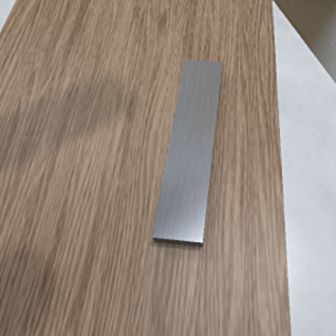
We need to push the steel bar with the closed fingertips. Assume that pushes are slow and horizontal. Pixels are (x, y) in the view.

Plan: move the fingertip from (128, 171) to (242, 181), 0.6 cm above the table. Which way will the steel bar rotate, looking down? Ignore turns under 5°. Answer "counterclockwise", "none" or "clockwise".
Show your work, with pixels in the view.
In the view, it goes mostly right.
The center of mass is at (192, 141).
The push's line passes below the center of mass.
Pushing right, below the center of mass, turns it counterclockwise.
Answer: counterclockwise
